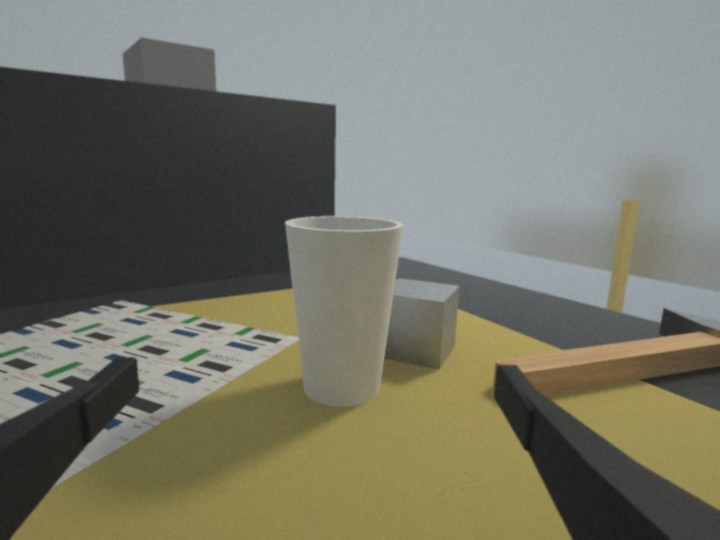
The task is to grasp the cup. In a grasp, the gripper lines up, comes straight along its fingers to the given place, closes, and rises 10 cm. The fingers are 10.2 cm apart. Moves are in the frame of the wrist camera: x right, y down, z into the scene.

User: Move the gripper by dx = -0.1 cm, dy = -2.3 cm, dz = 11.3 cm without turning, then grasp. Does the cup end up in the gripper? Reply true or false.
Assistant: false

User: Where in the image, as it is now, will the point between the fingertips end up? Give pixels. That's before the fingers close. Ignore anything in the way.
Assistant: (335, 285)
